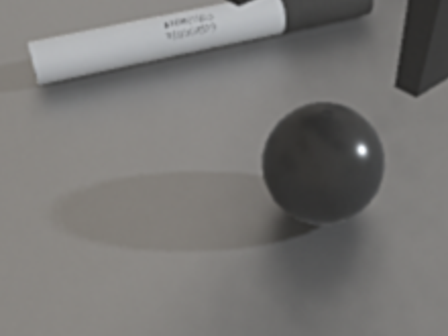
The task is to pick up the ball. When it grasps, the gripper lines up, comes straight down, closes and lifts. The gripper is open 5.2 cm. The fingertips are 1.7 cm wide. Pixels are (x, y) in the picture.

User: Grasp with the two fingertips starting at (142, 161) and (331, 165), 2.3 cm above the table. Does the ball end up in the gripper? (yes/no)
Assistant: no
